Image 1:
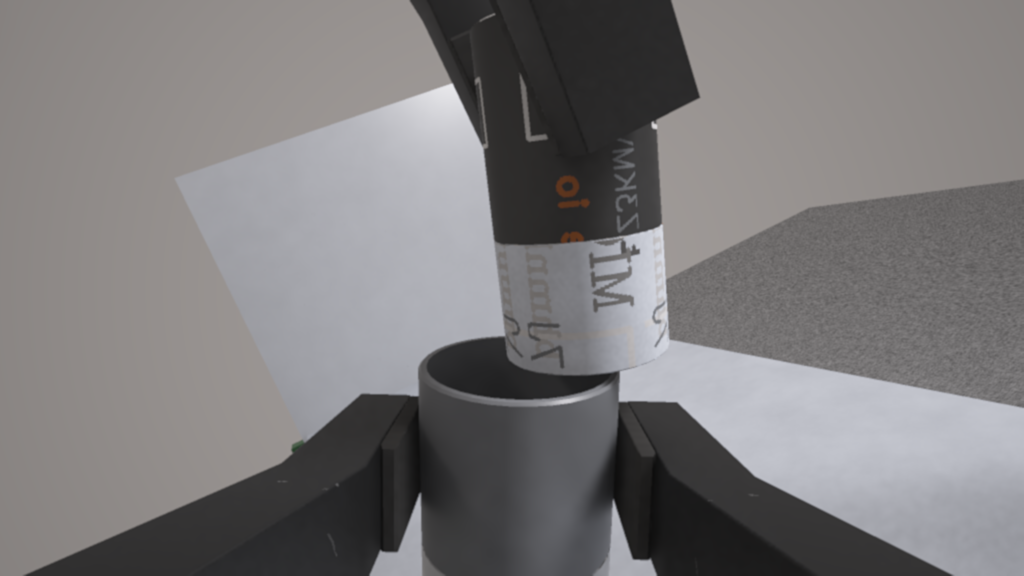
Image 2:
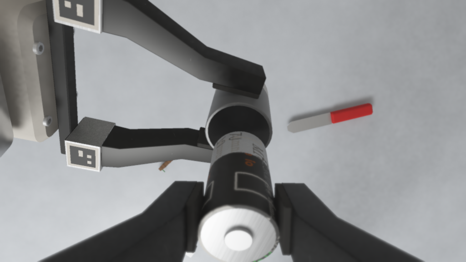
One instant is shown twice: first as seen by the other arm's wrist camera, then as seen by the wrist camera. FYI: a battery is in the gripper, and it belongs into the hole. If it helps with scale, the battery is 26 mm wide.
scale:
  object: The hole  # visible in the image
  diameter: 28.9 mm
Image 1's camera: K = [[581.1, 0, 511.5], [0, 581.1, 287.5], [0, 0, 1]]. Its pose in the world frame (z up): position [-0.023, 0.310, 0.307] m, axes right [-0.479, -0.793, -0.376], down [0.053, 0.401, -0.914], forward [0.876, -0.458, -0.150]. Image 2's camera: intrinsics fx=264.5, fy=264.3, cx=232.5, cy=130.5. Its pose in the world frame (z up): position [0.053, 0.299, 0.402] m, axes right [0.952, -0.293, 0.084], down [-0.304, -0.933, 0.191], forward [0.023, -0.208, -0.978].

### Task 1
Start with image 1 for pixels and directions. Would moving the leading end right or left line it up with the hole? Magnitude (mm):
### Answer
Left, 10.7 mm

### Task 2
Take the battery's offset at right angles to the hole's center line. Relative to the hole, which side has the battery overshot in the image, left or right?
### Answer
Right

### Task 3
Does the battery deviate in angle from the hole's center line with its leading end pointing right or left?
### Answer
Right

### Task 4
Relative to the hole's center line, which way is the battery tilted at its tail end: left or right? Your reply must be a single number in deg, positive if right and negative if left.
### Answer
-7
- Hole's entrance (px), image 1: (519, 363)
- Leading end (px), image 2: (239, 155)
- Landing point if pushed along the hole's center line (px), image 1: (586, 357)
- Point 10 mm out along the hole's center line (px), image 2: (237, 145)
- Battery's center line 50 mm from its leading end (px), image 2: (238, 237)
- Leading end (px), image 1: (586, 347)
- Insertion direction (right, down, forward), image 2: [0.06, -0.54, 0.84]
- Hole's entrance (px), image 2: (238, 133)

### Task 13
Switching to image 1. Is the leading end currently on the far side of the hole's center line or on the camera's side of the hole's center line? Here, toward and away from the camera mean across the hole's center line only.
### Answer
Far side

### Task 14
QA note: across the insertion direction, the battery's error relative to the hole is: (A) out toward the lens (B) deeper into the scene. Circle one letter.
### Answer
B
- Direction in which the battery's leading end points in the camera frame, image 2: [0.03, -0.43, 0.90]
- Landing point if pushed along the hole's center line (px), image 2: (239, 153)
